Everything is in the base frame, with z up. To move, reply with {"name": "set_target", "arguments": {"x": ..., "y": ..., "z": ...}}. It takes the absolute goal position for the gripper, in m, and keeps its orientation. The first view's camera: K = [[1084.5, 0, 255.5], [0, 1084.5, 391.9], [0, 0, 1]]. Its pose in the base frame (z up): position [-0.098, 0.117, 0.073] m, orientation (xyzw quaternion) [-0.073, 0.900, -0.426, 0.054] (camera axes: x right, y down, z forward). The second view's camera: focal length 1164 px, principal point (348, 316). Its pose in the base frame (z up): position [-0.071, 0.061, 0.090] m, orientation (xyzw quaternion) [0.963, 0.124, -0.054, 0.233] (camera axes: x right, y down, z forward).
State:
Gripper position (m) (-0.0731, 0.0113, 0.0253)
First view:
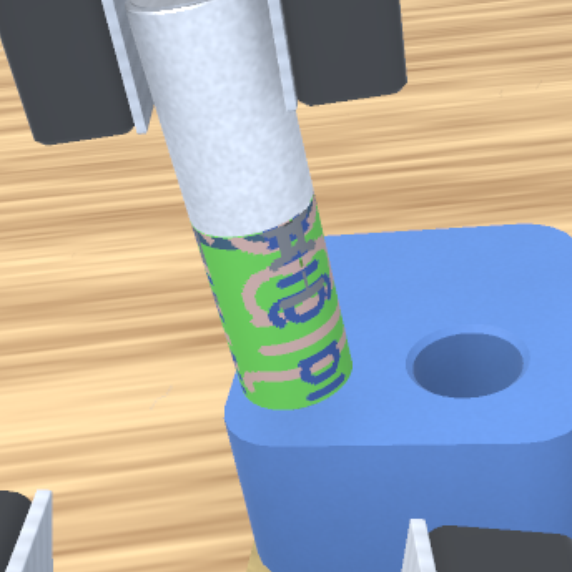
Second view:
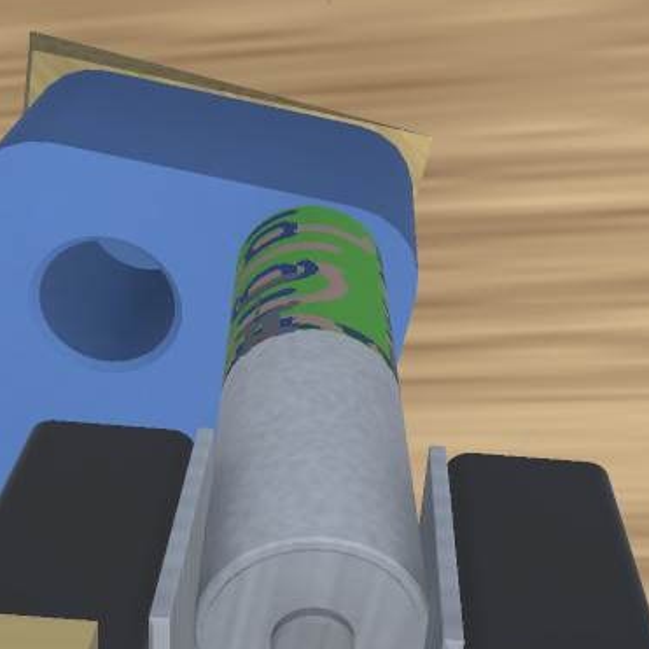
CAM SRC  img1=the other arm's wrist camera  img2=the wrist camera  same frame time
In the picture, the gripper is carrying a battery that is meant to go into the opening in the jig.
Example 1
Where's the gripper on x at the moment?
-0.0731
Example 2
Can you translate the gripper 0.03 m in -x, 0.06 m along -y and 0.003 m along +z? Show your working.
Now at (-0.0731, 0.0113, 0.0253)
Move by (-0.0300, -0.0600, 0.0030)
x: -0.0731 - 0.0300 = -0.1031
y: 0.0113 - 0.0600 = -0.0487
z: 0.0253 + 0.0030 = 0.0283
Answer: {"name": "set_target", "arguments": {"x": -0.1031, "y": -0.0487, "z": 0.0283}}
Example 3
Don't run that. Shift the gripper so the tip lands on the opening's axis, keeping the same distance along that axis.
{"name": "set_target", "arguments": {"x": -0.0932, "y": -0.0016, "z": 0.0281}}
